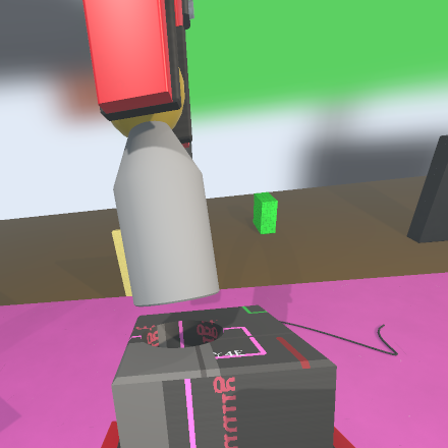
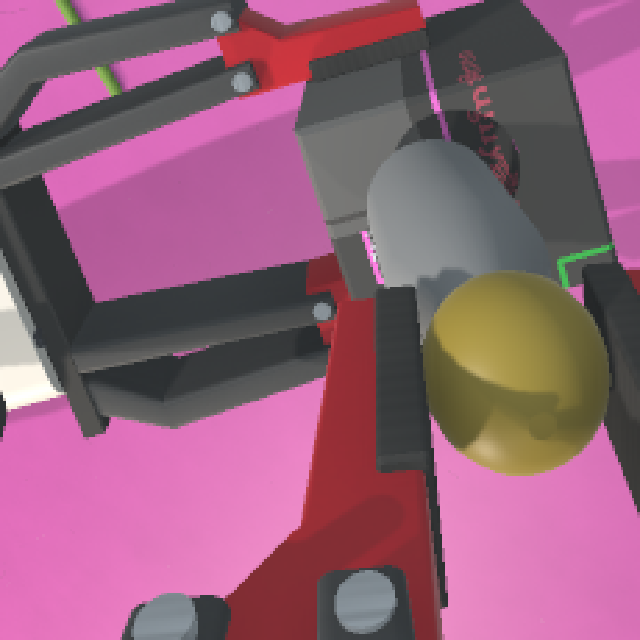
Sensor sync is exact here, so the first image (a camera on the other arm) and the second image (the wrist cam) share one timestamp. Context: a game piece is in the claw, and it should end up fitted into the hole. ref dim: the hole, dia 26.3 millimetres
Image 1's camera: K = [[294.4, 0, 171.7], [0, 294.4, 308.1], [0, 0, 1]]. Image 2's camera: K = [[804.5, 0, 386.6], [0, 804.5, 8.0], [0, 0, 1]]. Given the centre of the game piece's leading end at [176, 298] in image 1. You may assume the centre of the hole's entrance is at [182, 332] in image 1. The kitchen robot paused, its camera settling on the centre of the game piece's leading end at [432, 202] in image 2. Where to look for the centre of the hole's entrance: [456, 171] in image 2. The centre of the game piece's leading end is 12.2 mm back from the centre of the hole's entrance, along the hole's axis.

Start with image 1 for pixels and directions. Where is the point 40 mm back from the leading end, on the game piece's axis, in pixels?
[153, 155]
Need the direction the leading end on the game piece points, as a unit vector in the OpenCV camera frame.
[0.16, 0.98, 0.11]
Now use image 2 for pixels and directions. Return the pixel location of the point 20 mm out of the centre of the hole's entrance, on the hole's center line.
[467, 218]
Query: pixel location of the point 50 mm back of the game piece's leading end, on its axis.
[501, 343]
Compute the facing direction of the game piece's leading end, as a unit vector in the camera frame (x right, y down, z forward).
[-0.12, -0.12, 0.99]
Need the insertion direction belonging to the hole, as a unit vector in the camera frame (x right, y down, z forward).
[-0.02, -0.22, 0.97]
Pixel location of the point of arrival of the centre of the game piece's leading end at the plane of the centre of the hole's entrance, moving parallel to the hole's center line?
[427, 175]
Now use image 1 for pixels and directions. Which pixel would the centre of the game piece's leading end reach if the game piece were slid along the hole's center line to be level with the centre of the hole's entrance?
[180, 338]
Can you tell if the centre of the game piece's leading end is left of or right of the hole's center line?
left
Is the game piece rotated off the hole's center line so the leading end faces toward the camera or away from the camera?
toward
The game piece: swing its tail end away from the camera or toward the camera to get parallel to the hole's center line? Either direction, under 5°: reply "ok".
toward
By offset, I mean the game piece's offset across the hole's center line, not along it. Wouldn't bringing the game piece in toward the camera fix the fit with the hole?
No
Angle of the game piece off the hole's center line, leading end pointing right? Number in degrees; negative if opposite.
4
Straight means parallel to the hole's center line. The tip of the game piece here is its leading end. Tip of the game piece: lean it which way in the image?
Left
